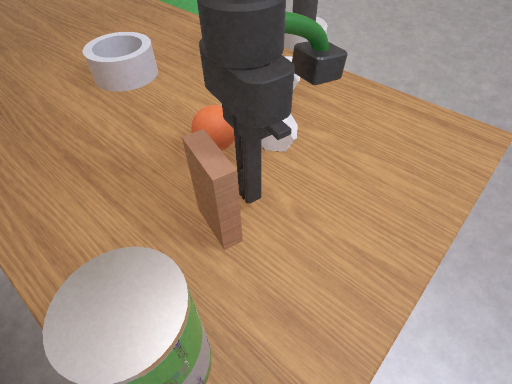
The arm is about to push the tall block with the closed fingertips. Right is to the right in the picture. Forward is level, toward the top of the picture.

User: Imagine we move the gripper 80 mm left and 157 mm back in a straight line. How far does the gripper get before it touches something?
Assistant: About 24 mm
